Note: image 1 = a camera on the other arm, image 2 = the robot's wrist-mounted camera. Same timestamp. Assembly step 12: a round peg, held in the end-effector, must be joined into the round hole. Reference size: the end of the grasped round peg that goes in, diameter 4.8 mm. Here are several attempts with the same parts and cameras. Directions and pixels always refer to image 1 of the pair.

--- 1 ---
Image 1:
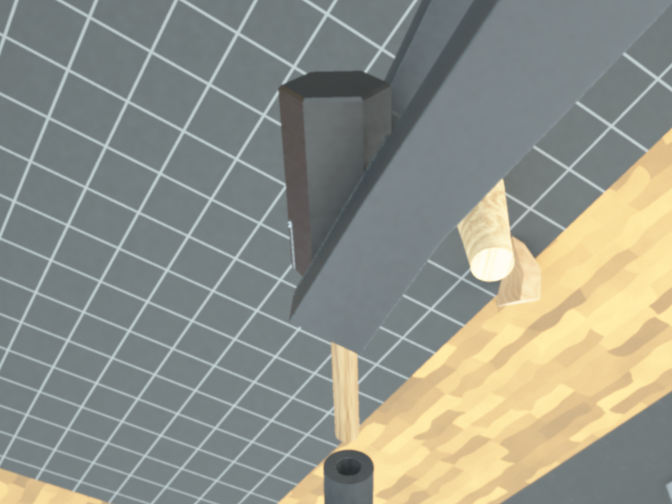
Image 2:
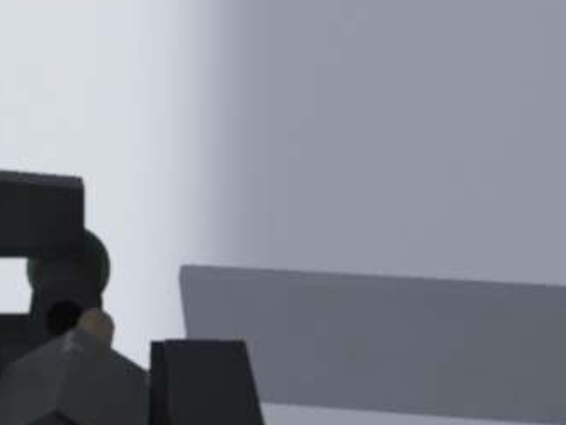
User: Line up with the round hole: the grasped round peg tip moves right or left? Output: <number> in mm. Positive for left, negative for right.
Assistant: -0.3

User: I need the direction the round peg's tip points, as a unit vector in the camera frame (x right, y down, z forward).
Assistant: [0.03, 0.85, 0.53]

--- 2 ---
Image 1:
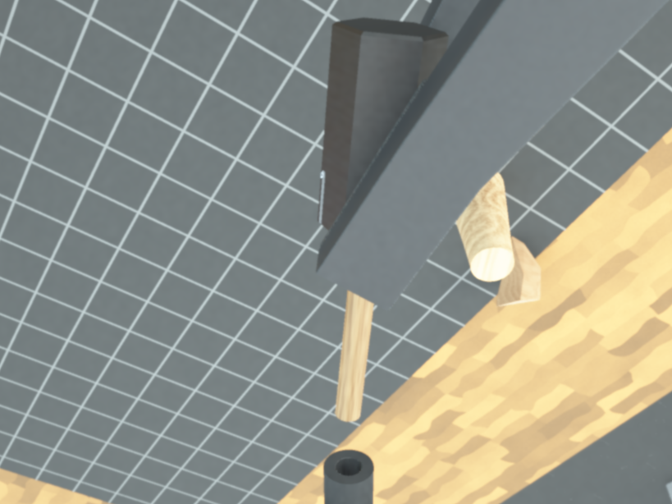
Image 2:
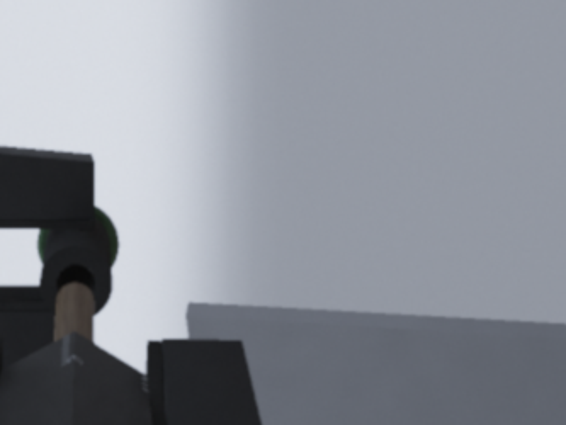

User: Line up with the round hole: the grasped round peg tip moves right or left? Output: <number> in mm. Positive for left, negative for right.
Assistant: -0.2

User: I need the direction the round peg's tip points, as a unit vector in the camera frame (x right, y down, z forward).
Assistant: [-0.09, 0.88, 0.47]

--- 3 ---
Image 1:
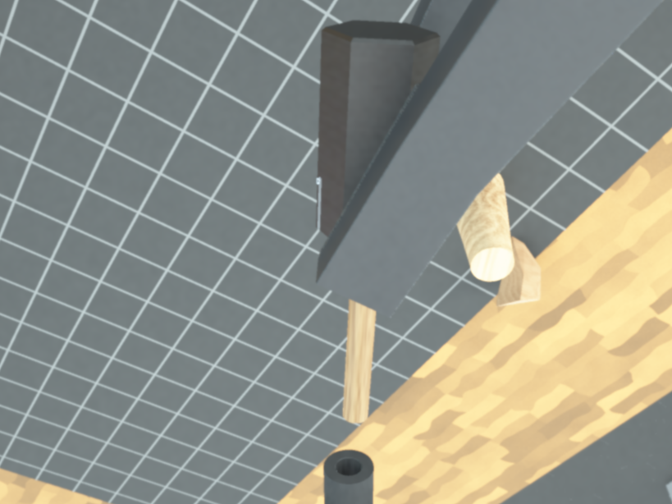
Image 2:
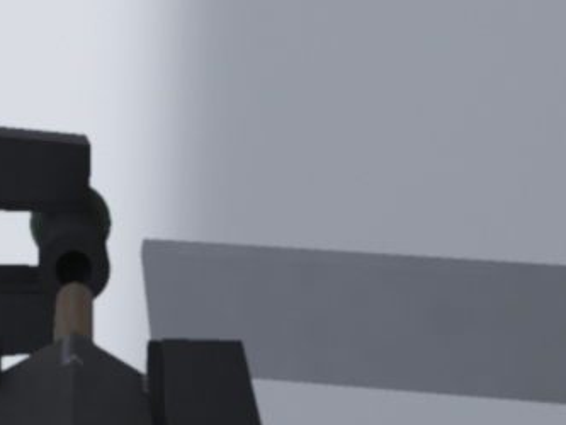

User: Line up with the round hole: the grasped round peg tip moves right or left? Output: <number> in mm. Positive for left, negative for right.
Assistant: 1.3

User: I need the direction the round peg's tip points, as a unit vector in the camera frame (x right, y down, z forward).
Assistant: [-0.05, 0.86, 0.50]
